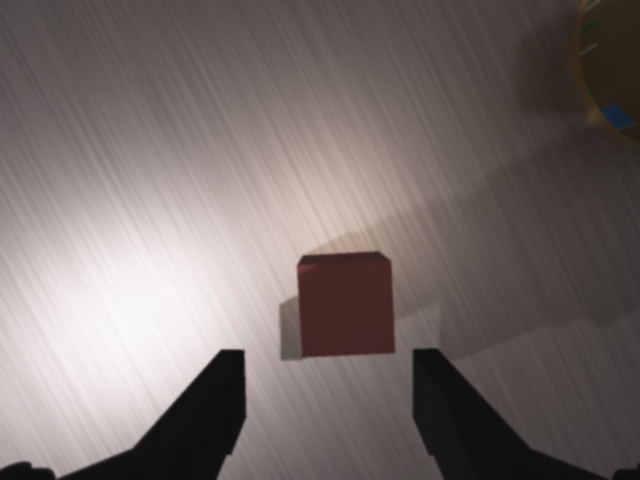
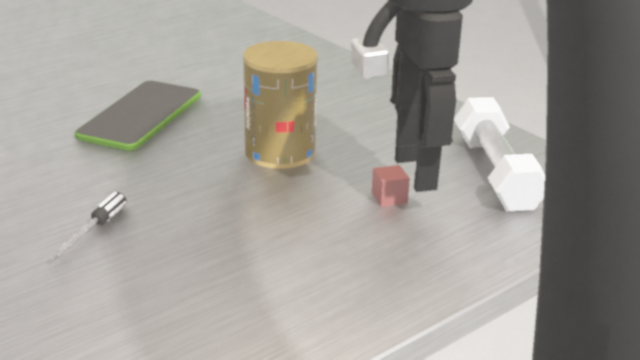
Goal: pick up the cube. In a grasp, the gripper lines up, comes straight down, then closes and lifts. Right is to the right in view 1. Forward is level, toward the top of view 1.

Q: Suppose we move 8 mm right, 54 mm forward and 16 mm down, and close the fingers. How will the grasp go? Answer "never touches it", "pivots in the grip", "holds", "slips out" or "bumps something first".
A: never touches it

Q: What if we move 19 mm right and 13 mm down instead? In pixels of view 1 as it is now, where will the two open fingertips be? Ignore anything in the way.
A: (310, 366) and (460, 365)

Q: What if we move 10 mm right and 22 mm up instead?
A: (269, 423) and (476, 423)

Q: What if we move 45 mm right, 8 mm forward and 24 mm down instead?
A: (384, 333) and (524, 332)

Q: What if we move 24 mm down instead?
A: (259, 354) and (397, 353)

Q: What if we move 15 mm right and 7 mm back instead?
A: (294, 406) and (460, 406)
